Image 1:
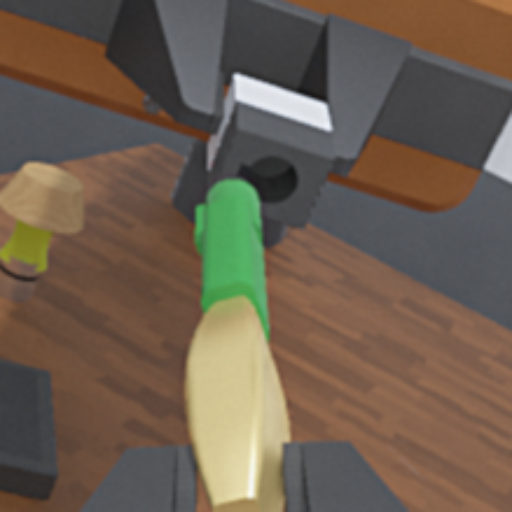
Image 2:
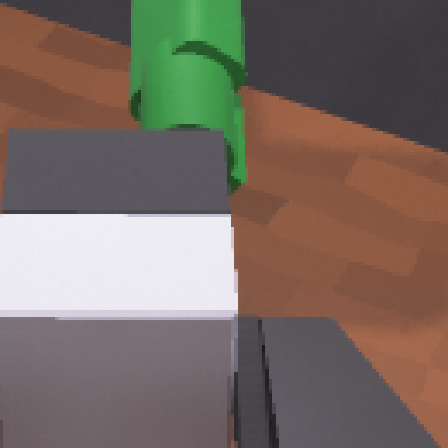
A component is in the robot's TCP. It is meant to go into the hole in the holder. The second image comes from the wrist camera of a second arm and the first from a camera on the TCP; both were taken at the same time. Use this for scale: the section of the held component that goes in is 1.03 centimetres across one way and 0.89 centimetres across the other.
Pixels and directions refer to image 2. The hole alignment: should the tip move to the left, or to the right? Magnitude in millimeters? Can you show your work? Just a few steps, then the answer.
Tip at (188, 161), hole at (116, 199)
Gap along the axis ≈ 8.8 mm
Pushed straight in, it lands at (191, 220)
Its miss has a component of 74.5 px to the right
Scale that way ≈ 11.58 px/mm
Offset = 74.5 / 11.58 = 6.4 mm
Final answer: 6.4 mm left
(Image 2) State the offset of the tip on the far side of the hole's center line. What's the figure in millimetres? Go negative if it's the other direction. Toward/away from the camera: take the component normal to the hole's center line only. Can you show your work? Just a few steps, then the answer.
Image 2: tip at (188, 161), hole at (116, 199)
Image 1: tip at (232, 203), hole at (271, 180)
Let g be the gap along the axis, d the offset away from image 2's camera, and s the offset to the right in image 2
s ≈ 6.4 mm
In image 2 it looks 3.5 mm out along the axis: 0.6 g - 0.8 d + 0.03 s = 3.5
In image 1 it looks 3.2 mm out along the axis: 0.44 g + 0.8 d - 0.41 s = 3.2
Solving: g = 8.8 mm, d = 2.5 mm
Final answer: 2.5
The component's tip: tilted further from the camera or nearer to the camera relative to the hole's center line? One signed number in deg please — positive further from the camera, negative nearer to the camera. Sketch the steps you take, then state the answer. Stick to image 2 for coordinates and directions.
Tip at (188, 161)
20 mm back along its center line: (186, 36)
If it were straight, that would be at (182, 43)
The difference has a component of 7.3 px nearer to the camera
At about 8.5 px/mm, that's 7.3 / 8.5 = 0.9 mm
Its tail end leans asin(0.9 / 20) = 3° that way, so its tip points further from the camera
Final answer: 3
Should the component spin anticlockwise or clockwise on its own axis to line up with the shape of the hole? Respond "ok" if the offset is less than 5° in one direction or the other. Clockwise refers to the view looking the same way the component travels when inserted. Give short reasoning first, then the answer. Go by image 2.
Across its tip, its midline runs from (145, 135) to (230, 186)
Matched to the hole, that would run from (134, 160) to (241, 162)
So it's rolled about 36° anticlockwise
Final answer: Clockwise
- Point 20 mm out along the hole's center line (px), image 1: (276, 235)
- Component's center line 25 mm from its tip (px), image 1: (234, 272)
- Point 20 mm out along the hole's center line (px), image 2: (117, 72)
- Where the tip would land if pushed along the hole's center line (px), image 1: (231, 179)
